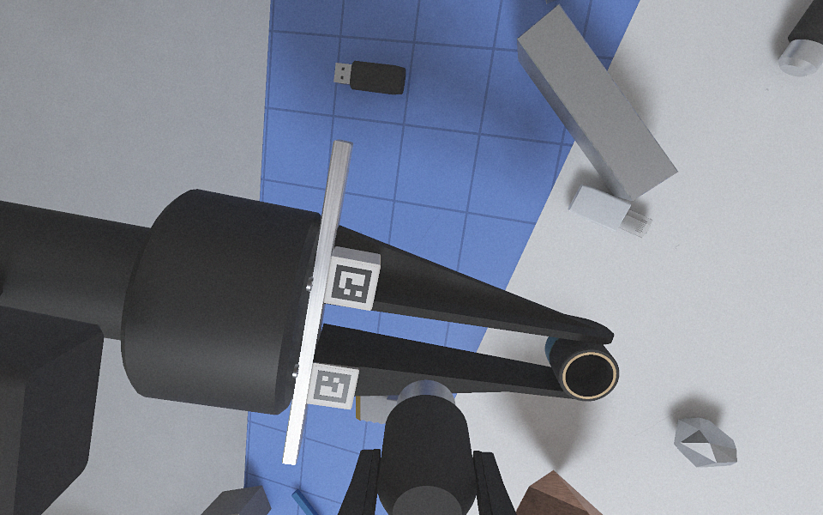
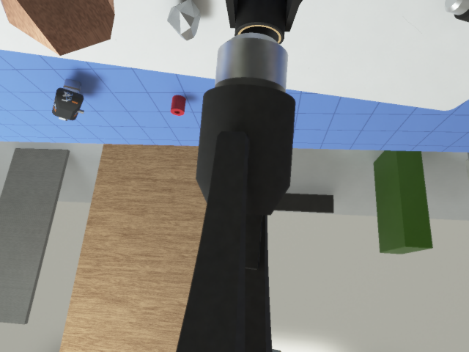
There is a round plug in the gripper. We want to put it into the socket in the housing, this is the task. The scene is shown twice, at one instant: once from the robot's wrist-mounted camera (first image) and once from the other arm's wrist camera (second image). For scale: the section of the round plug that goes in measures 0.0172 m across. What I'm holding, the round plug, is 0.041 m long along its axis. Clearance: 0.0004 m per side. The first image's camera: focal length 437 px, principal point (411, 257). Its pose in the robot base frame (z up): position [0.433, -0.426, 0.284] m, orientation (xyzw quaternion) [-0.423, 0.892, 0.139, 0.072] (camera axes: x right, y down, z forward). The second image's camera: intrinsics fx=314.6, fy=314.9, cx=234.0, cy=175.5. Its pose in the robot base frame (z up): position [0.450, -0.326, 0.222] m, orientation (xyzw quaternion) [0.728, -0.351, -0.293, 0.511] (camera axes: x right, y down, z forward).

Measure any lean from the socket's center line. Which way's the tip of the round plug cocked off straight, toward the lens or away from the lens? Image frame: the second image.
Toward

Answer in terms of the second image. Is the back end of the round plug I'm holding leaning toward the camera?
No.

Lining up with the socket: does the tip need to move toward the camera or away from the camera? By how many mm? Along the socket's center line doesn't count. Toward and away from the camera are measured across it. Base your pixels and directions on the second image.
62.2 mm away

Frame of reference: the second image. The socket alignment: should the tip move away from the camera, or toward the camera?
away
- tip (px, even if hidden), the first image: (425, 401)
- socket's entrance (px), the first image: (589, 375)
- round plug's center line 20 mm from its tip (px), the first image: (426, 446)
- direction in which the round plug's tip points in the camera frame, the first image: [0.03, -0.26, 0.97]
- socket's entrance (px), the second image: (259, 37)
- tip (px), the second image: (253, 45)
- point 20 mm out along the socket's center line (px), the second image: (255, 79)
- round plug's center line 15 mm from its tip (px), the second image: (248, 105)
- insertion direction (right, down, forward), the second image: [0.09, -0.99, 0.11]
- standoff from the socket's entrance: 38.6 mm
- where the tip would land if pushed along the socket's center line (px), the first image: (428, 342)
